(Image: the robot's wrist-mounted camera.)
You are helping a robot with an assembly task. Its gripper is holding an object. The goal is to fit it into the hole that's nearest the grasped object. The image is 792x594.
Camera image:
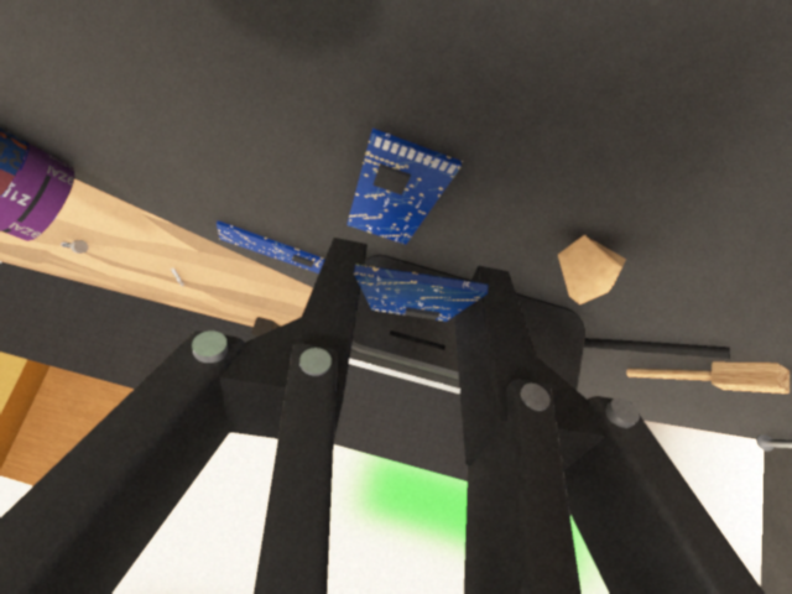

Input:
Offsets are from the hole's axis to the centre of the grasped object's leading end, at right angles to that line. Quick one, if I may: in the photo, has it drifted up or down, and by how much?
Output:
Up, 2.1 mm

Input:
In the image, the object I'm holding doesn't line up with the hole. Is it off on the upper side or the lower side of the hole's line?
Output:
upper

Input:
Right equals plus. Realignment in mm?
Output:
9.3 mm

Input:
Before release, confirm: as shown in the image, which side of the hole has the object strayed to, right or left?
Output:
Left

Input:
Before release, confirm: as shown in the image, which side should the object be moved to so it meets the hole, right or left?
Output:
Right

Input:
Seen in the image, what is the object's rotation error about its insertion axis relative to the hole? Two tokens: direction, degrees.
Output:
anticlockwise 6

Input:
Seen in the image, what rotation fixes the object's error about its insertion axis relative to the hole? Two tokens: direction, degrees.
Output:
clockwise 6

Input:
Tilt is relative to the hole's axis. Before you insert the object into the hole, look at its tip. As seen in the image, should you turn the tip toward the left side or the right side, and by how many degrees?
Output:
The left side, 7 degrees

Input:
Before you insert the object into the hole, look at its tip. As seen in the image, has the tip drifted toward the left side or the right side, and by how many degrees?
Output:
The right side, 7 degrees

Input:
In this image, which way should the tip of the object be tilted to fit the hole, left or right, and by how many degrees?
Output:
Left, 7 degrees

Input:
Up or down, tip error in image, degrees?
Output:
Up 6°
